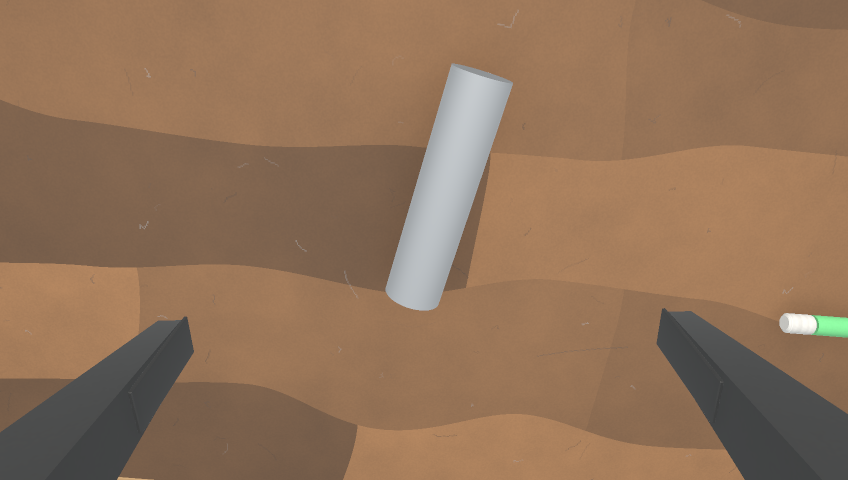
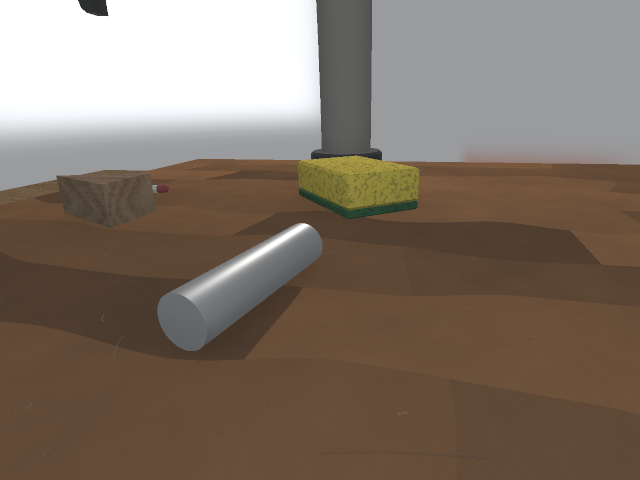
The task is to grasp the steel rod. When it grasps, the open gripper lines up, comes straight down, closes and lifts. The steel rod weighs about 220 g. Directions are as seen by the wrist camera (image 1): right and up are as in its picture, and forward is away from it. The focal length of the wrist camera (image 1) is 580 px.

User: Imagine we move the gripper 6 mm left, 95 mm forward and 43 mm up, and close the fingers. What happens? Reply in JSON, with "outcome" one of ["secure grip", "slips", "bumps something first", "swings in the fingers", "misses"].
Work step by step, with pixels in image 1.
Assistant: Open fingertips: [283, 168] and [533, 164]
Their height above the table: 4 mm
Way in: clear.
The fingers overlap it by 16 mm from their tips.
Width at the pads: 21 mm
Once gripped, the pads press on it about 5° from head-on.
Weight: about 220 g
Center of mass: [444, 192], 8 mm horizontally from the middle of where it's gripped
The pads can hold that.
Answer: {"outcome": "secure grip"}

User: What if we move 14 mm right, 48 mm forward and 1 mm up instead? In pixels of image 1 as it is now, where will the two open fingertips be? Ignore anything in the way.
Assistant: [312, 302] and [638, 296]

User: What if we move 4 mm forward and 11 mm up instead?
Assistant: [199, 273] and [650, 266]

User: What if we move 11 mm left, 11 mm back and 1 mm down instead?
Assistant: [95, 349] and [618, 340]

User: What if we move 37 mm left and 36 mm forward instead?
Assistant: [99, 311] and [452, 304]

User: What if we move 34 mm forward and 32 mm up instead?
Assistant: [246, 181] and [602, 175]

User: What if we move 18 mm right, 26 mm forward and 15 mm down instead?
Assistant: [314, 380] and [691, 373]

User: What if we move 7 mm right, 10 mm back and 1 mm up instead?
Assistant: [210, 335] and [725, 326]
